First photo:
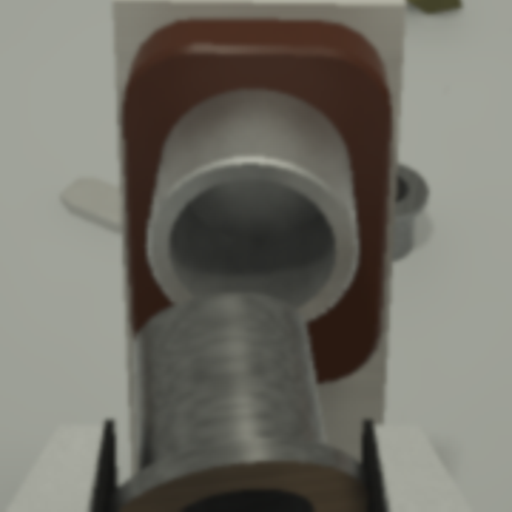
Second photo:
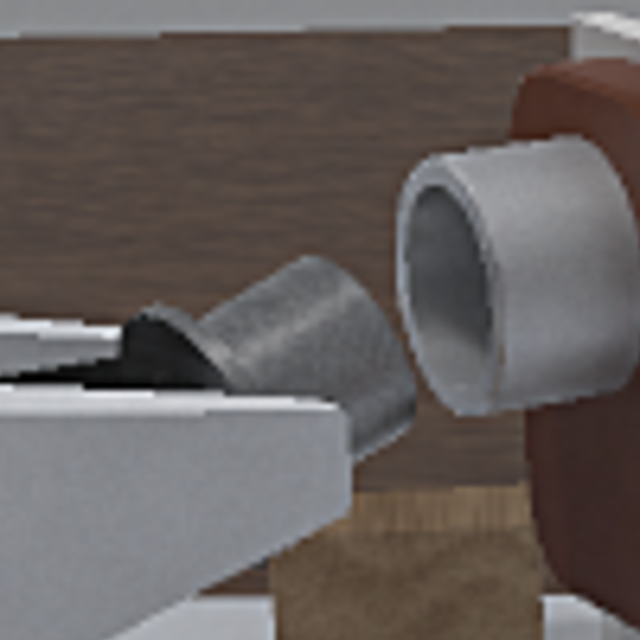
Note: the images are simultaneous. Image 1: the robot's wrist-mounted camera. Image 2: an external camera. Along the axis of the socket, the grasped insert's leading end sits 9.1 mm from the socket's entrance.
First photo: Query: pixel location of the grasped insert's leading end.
(220,340)
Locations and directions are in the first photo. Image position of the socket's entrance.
(252,250)
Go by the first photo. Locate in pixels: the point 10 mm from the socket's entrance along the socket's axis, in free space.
(250,310)
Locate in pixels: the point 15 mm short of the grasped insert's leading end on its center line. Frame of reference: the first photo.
(235,481)
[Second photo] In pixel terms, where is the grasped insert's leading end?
(352,345)
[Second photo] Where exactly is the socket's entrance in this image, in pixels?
(447,287)
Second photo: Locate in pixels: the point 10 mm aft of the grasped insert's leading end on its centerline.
(273,393)
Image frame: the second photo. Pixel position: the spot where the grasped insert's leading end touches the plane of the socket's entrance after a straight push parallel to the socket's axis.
(435,331)
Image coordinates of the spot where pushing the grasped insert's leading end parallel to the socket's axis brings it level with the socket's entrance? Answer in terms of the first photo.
(224,284)
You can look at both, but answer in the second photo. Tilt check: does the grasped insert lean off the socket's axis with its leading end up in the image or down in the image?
up
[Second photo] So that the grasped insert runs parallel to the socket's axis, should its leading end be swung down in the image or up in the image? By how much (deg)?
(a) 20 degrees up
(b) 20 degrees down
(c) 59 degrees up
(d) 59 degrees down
b
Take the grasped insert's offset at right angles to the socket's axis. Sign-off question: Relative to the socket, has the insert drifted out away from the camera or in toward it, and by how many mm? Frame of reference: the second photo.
Out away from the camera, 4.6 mm
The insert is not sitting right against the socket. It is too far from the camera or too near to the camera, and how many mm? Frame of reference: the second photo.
Too far from the camera, by 4.6 mm.
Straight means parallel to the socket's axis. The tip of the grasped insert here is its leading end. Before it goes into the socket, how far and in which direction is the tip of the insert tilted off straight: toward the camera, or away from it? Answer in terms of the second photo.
4° away from the camera
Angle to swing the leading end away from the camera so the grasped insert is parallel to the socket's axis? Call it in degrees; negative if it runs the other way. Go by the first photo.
18
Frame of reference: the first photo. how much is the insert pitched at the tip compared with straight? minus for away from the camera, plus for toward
+18°
